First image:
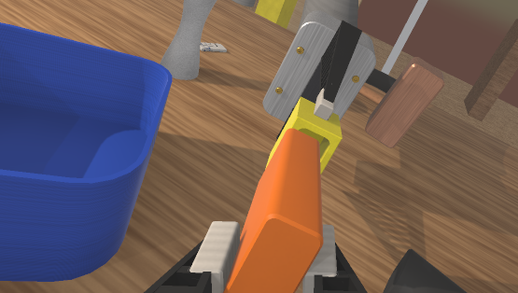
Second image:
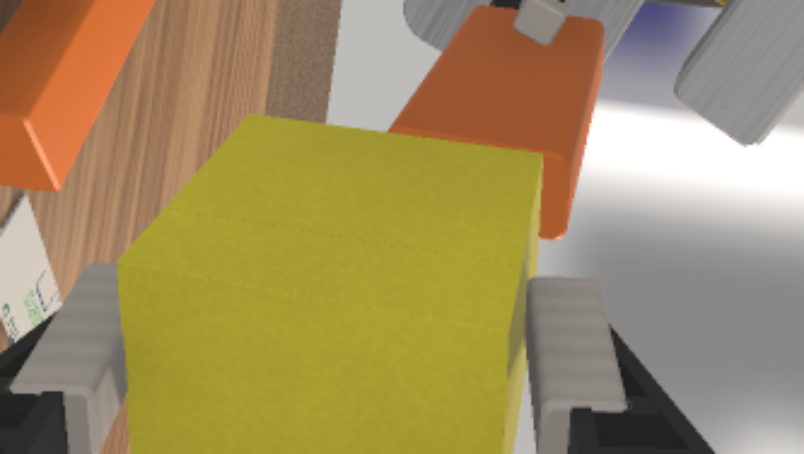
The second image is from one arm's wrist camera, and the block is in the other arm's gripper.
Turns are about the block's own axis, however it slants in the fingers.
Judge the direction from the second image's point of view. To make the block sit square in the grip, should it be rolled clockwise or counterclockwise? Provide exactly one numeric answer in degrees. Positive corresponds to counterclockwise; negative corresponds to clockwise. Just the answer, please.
-26
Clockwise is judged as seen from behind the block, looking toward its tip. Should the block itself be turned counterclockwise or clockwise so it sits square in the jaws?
Counterclockwise
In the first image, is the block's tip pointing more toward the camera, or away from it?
Away
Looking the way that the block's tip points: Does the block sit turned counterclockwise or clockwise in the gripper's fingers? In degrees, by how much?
Clockwise, 26°
